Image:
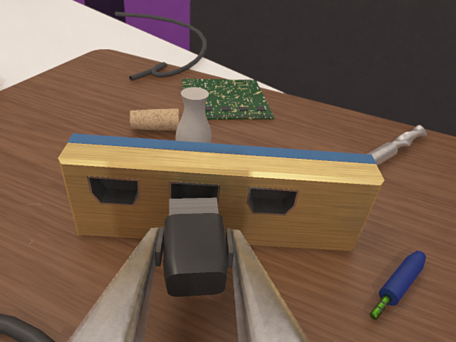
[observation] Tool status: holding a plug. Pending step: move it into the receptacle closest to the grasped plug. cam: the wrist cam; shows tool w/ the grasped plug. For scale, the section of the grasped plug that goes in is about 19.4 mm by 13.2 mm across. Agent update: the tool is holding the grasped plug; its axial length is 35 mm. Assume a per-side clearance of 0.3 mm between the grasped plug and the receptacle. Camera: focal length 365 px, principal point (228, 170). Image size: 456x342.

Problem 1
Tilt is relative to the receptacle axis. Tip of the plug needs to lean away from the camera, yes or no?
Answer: Yes

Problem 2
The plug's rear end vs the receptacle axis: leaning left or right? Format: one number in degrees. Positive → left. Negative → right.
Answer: -7

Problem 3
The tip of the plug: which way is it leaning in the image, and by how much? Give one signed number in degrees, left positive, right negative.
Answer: 7°

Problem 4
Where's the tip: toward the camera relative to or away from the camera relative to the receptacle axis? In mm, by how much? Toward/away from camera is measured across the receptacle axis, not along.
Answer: 0 mm
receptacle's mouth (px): (194, 196)
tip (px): (192, 208)
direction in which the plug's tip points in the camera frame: [-0.11, -0.69, 0.71]
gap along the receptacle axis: 7 mm
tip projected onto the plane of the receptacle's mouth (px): (194, 196)
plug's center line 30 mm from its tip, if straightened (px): (185, 266)
